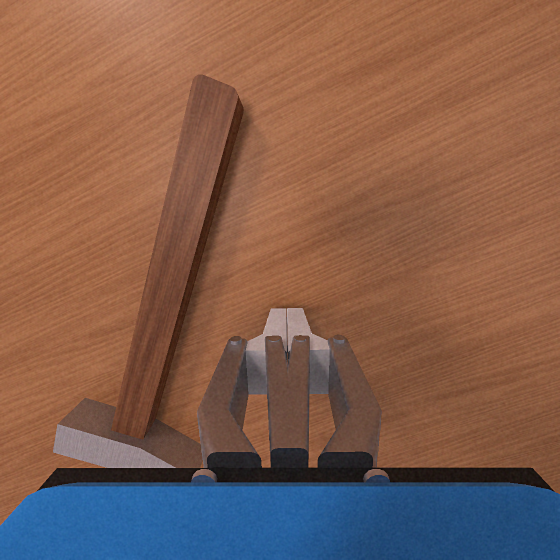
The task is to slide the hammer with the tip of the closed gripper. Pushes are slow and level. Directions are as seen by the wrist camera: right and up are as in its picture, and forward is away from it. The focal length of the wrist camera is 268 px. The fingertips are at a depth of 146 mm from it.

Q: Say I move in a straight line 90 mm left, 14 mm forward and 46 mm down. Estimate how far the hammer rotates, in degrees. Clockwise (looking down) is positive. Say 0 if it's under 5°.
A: -25
